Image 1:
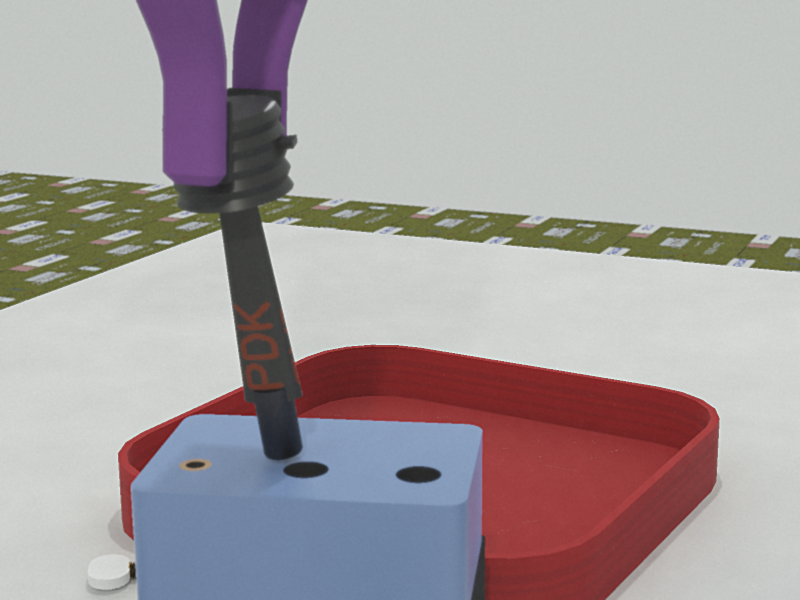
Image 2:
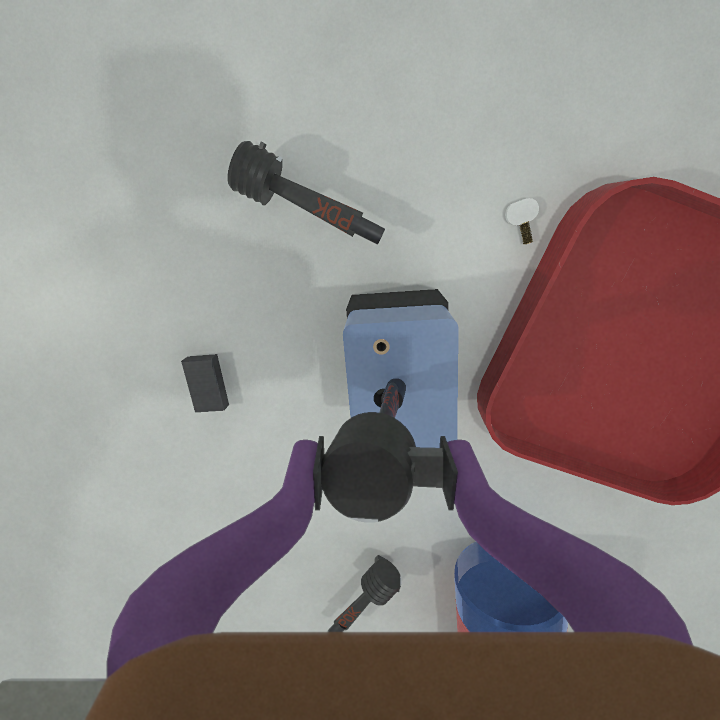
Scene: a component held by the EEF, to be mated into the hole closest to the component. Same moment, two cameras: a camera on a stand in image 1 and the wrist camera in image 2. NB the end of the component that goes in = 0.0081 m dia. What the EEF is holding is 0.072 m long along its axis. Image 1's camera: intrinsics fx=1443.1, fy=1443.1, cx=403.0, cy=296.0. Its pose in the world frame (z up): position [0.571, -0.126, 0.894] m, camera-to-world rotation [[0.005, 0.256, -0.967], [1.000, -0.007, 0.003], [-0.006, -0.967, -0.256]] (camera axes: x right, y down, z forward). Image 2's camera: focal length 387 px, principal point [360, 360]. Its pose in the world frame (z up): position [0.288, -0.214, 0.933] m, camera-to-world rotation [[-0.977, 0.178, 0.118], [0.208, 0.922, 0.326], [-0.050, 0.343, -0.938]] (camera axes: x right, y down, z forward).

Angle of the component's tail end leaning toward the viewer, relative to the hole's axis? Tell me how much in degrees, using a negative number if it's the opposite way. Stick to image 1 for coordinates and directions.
6

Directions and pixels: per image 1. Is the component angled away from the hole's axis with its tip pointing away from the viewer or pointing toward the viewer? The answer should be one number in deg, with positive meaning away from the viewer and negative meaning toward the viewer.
6
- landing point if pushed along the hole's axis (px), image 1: [283, 459]
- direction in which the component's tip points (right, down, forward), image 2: [0.19, -0.24, 0.95]
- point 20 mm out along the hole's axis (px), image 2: [384, 422]
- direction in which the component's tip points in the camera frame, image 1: [0.13, 0.92, 0.37]
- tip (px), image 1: [283, 451]
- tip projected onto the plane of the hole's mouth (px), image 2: [396, 385]
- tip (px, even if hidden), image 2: [396, 387]
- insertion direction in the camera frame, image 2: [0.05, -0.34, 0.94]
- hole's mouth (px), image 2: [384, 398]

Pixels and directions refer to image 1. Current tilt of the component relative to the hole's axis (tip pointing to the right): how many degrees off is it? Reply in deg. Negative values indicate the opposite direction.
8

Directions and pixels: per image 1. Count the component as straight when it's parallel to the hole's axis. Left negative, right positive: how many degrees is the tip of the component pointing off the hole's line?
8°
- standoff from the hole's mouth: 2 mm
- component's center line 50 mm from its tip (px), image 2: [377, 441]
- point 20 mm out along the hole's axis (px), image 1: [303, 374]

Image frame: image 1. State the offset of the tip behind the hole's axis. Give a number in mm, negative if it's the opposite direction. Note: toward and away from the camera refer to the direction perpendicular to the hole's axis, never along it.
6
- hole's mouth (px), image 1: [305, 469]

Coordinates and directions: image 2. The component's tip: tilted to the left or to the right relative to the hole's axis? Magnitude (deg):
right, 8°

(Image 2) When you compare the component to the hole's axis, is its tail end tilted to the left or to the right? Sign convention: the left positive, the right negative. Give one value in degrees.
8
